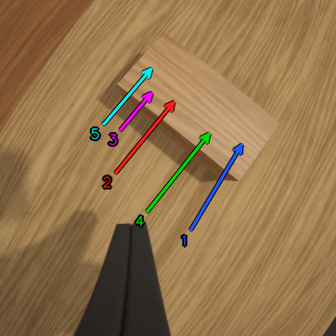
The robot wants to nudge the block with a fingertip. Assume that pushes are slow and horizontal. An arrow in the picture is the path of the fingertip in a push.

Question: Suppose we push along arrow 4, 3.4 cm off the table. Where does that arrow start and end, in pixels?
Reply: From (147, 211) to (208, 134)

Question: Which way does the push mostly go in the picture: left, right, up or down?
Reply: up

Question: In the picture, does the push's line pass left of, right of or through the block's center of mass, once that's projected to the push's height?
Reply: Right of it

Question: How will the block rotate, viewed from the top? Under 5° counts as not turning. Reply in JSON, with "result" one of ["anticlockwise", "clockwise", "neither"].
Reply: {"result": "anticlockwise"}
